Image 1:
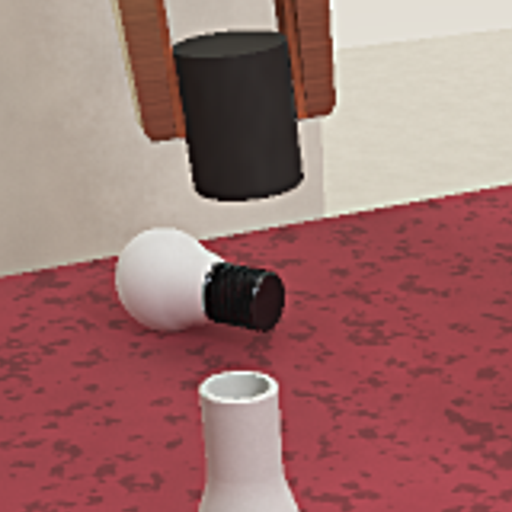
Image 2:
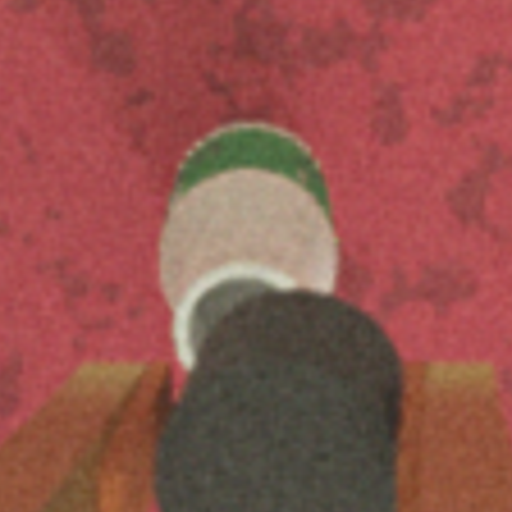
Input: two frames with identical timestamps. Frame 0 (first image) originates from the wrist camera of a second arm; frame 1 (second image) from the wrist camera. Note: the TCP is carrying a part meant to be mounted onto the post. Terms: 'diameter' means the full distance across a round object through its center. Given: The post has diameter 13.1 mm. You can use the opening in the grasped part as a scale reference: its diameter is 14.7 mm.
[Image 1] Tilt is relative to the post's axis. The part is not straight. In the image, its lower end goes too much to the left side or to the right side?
right
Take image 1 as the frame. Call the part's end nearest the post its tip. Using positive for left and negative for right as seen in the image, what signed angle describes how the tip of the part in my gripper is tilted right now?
-5°
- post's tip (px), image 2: (244, 331)
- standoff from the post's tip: 31.3 mm
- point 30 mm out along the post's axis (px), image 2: (239, 434)
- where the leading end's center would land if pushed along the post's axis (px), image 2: (294, 291)
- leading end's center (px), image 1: (249, 184)
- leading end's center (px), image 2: (298, 393)
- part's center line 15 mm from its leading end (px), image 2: (283, 455)
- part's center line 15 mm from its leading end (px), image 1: (234, 82)
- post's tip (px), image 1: (238, 386)
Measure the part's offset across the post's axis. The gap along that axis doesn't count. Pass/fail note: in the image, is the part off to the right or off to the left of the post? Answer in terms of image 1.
Off to the right
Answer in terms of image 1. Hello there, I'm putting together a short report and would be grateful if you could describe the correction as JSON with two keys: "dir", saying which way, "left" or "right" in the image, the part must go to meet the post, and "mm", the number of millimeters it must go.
{"dir": "left", "mm": 4.0}
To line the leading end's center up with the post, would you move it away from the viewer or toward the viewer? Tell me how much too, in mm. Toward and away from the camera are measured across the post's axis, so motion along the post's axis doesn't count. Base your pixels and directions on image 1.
toward, 4.5 mm
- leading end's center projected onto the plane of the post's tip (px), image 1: (261, 374)
